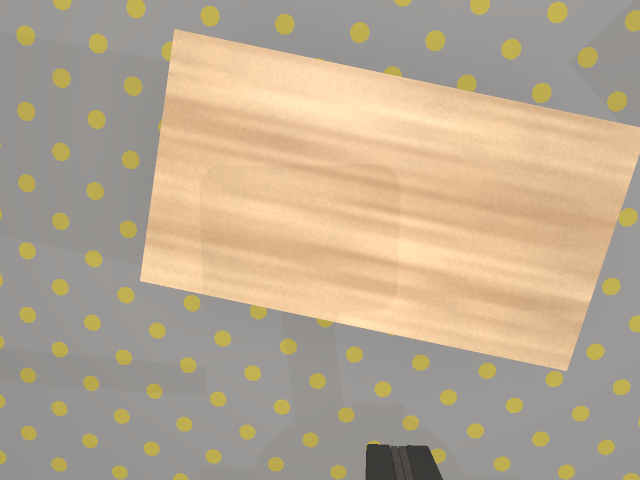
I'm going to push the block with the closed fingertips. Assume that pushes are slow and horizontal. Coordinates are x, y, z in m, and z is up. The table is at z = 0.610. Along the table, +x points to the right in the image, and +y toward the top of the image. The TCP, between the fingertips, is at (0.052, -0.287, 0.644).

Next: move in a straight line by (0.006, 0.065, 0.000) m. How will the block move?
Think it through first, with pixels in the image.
The push goes from (396, 461) to (429, 233).
In the image, it goes mostly up.
The center of mass is at (373, 202). Projected to the push's height, it's at (378, 207).
The push's line passes right of the center of mass.
Pushing up, right of the center of mass, turns it counterclockwise.
Answer: It slides, and turns counterclockwise by about 20° (seen from above).

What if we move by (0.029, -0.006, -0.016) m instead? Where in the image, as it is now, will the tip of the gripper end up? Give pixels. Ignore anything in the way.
(479, 445)
